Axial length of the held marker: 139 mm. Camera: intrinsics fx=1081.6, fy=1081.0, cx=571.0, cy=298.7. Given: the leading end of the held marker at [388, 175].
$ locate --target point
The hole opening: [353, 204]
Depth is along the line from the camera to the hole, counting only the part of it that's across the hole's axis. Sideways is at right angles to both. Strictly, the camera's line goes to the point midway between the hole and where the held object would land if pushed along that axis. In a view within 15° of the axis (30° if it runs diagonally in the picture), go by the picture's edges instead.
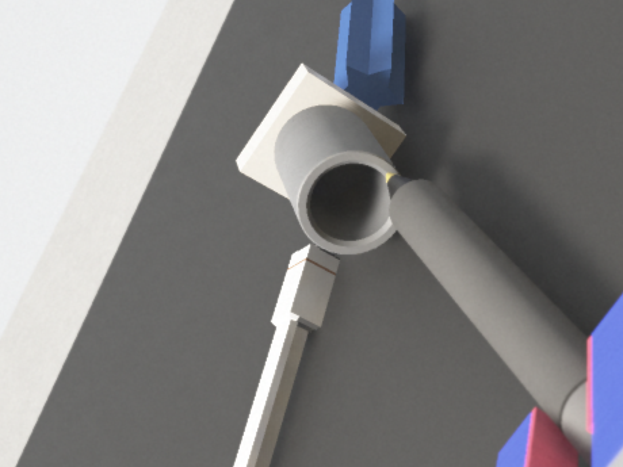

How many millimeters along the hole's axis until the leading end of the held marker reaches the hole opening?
2 mm
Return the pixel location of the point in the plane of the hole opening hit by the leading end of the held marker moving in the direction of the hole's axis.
[387, 172]
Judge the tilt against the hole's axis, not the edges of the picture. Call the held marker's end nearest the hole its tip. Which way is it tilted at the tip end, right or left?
left
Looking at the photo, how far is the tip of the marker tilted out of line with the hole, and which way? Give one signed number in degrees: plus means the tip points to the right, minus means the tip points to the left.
-4°
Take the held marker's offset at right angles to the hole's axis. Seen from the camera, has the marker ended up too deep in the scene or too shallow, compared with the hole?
Too shallow
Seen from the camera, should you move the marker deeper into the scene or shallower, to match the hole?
Deeper
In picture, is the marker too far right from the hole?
Yes
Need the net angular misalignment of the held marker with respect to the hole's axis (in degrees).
4
